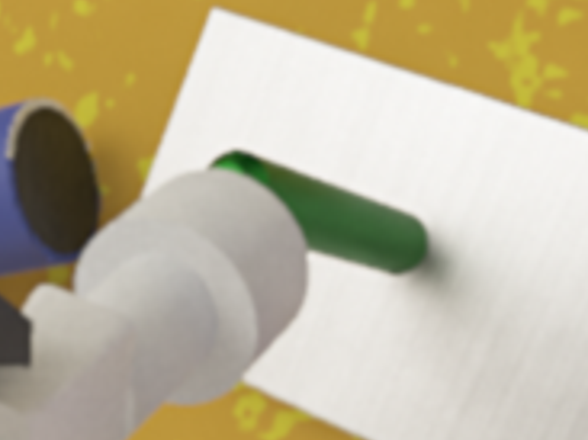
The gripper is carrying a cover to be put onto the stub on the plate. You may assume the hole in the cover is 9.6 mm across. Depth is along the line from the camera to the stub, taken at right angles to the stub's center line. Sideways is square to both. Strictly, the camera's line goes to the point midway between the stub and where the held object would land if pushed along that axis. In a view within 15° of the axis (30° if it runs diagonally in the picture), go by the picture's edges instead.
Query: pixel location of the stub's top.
[224, 185]

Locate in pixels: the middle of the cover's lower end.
[221, 259]

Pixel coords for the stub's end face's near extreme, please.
[243, 190]

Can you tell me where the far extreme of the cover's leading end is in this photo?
[136, 241]

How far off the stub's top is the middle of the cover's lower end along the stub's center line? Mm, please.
9.5 mm

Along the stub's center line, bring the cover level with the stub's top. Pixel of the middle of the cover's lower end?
[262, 269]

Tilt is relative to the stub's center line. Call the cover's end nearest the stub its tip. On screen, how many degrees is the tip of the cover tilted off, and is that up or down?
29°, up

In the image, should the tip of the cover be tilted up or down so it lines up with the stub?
down

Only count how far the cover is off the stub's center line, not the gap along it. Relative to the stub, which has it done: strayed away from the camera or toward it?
toward

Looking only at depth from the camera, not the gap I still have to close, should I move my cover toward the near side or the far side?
Toward the far side.
